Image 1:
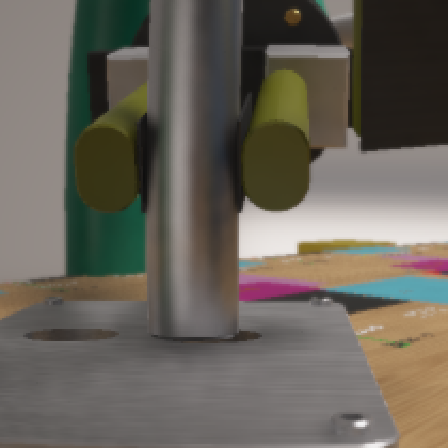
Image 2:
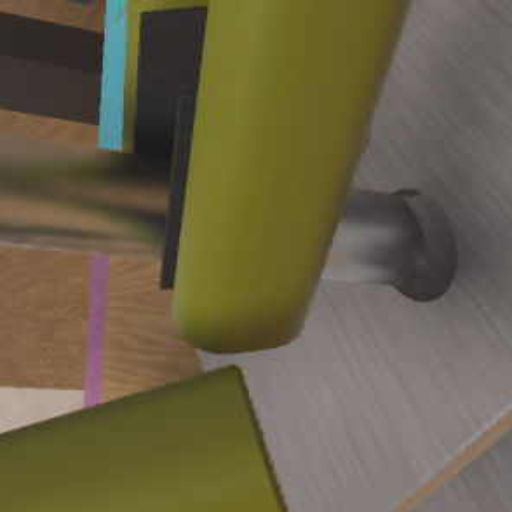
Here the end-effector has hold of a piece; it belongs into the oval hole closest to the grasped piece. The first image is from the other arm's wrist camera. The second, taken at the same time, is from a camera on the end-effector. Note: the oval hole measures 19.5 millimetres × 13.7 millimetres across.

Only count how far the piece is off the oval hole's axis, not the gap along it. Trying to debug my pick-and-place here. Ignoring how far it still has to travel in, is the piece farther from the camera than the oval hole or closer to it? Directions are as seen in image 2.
Farther
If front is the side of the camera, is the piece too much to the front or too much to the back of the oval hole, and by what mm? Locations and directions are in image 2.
Too much to the back, 3.6 mm.
